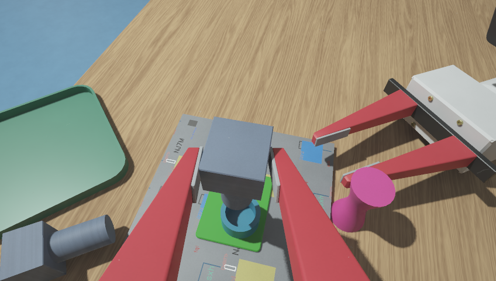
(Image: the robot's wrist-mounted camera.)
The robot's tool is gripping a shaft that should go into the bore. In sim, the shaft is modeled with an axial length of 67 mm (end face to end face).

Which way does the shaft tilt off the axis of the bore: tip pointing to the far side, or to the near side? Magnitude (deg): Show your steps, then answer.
If it were straight, the shaft would be seen about 24° from end-on
It's seen about 21° from end-on
Its back end leans 24 - 21 = 3° to the near side, so its tip points to the far side
=> far side, 3°
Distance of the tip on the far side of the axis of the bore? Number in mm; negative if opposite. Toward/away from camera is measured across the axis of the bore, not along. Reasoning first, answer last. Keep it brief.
Tip at (237, 194), bore at (240, 211)
Gap along the axis ≈ 30.5 mm
Pushed straight in, it lands at (236, 210)
Its miss has a component of 1.3 px to the far side
Scale that way ≈ 1.21 px/mm
Offset = 1.3 / 1.21 = 1.1 mm
=> 1.1
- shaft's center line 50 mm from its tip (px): (237, 161)
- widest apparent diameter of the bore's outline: 31 px
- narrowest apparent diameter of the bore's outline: 29 px
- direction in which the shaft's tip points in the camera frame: [-0.04, 0.53, 0.85]
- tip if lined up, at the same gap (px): (241, 195)
